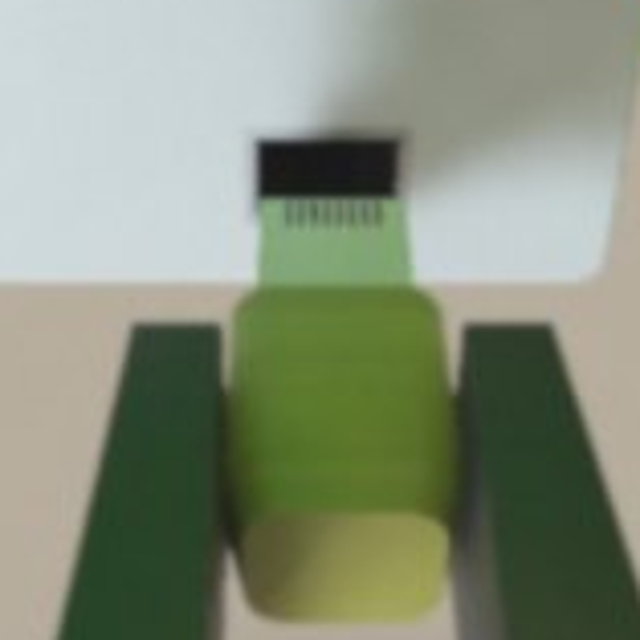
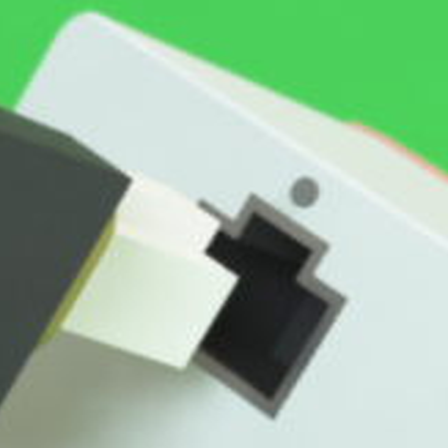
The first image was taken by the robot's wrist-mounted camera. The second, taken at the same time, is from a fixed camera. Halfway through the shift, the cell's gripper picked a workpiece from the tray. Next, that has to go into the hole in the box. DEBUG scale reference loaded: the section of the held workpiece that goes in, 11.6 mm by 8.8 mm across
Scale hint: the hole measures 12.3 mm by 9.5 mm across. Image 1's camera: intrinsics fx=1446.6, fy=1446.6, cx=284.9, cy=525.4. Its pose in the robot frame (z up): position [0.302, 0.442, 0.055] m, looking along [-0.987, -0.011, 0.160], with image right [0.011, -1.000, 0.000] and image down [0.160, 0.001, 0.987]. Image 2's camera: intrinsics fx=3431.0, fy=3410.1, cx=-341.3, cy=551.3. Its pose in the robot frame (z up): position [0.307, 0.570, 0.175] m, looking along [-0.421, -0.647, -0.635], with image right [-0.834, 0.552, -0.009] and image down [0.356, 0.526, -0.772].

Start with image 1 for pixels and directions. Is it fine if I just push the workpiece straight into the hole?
Yes. It's lined up and straight, so slide it straight in.
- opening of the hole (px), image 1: [326, 176]
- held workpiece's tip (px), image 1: [331, 234]
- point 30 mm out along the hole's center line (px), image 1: [334, 401]
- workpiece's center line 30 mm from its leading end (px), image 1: [341, 487]
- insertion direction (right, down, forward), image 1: [0.00, -0.70, 0.71]
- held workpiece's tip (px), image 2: [151, 280]
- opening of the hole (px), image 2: [236, 307]
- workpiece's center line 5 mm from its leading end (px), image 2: [105, 263]
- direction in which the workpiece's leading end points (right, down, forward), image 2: [0.68, 0.15, 0.72]
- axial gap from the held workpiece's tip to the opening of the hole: 9 mm
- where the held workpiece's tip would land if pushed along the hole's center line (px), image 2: [232, 309]
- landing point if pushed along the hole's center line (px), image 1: [329, 174]
